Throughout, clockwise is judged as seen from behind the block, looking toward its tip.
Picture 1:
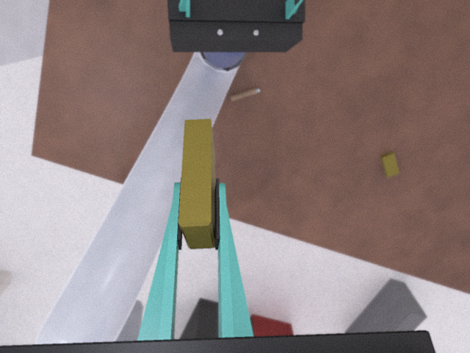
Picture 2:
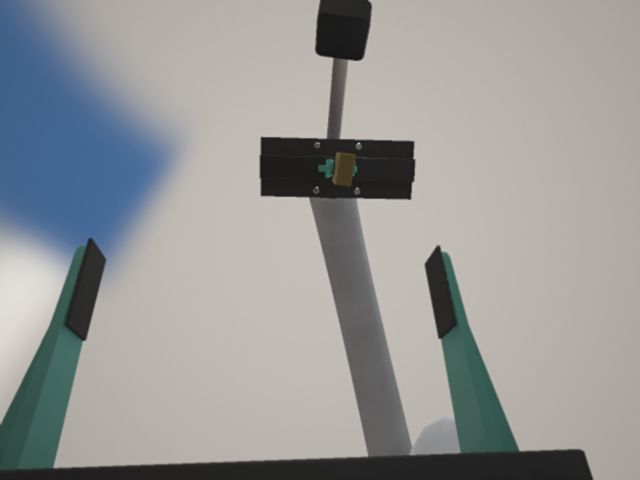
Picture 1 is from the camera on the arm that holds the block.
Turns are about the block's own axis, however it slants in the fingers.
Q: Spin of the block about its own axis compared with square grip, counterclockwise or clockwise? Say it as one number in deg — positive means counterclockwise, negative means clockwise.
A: 7
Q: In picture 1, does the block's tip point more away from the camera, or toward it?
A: away
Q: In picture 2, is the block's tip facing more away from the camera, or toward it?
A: toward
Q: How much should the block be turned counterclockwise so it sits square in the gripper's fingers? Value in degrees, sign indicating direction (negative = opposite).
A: -7
